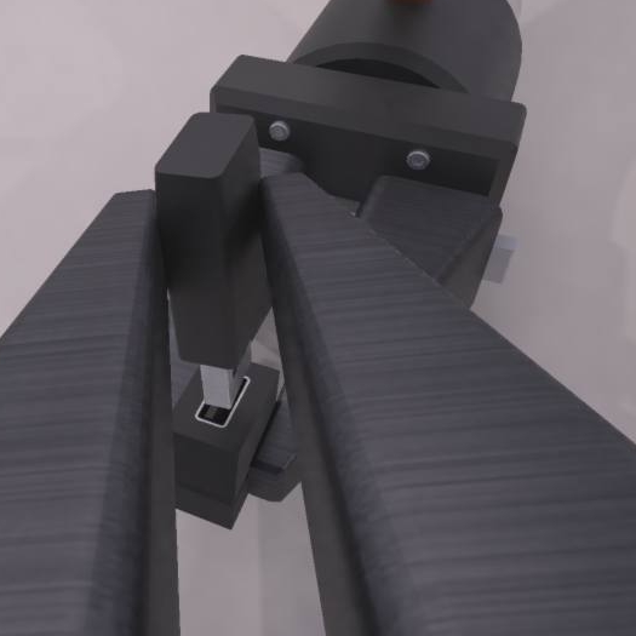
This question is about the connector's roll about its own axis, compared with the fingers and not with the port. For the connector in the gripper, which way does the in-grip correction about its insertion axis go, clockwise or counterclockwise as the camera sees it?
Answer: counterclockwise
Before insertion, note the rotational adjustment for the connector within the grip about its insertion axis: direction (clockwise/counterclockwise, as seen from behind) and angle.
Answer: Counterclockwise, 23°
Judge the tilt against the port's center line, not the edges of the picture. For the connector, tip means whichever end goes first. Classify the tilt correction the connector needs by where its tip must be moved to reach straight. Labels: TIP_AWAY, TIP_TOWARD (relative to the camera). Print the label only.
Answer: TIP_TOWARD
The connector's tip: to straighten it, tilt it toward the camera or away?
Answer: Toward, by 2°.
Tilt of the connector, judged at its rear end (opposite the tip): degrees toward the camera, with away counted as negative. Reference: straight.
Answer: 2°
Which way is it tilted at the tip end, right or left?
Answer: right
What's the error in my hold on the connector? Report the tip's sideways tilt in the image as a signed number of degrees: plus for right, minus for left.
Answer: 7°
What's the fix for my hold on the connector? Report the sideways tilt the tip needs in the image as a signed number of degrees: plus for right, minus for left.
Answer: -7°
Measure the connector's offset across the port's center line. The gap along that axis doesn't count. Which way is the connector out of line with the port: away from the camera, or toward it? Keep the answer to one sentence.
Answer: It is out of line toward the camera.
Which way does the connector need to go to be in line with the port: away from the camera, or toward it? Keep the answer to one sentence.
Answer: It needs to go away from the camera.
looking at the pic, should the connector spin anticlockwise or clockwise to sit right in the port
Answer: clockwise
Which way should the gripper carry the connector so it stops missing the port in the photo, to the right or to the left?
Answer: It should carry it to the left.
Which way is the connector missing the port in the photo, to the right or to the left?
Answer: It's missing it to the right.
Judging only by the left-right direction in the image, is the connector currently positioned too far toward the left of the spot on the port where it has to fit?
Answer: No
